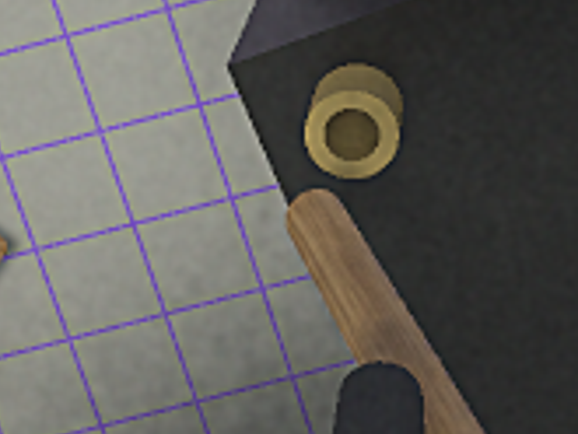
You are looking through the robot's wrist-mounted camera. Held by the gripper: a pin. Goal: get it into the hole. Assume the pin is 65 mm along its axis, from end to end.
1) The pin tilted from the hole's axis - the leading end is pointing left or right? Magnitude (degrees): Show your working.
Leading end at [314, 217]
30 mm back along its center line: [399, 365]
If it were straight, that would be at [278, 373]
The difference has a component of 117.0 px right
At about 11.78 px/mm, that's 117.0 / 11.78 = 9.9 mm
Its tail end leans asin(9.9 / 30) = 19° that way, so its leading end points left
Final answer: Left, 19 degrees
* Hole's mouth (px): [351, 134]
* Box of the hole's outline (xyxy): [323, 108, 380, 161]
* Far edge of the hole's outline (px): [346, 160]
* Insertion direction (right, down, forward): [-0.01, -0.22, 0.98]
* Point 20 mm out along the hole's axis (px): [336, 210]
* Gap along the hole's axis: 19.7 mm
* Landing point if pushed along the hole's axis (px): [331, 141]
